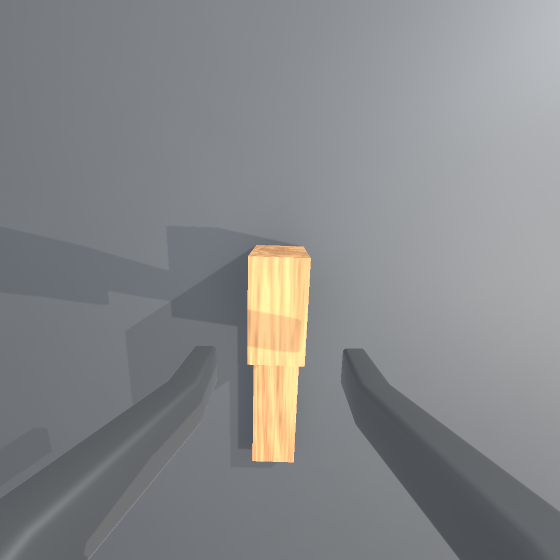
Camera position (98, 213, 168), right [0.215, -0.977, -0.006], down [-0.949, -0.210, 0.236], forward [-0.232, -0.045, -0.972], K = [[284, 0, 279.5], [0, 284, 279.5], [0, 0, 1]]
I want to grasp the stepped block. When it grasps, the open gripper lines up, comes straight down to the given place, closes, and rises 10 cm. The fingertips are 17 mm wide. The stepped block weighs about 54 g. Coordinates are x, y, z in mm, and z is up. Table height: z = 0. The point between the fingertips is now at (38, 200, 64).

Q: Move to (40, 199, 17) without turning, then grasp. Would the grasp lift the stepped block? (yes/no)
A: yes

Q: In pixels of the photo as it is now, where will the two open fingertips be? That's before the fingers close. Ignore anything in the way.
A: (237, 319) and (327, 321)

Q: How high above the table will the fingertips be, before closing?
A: 17 mm
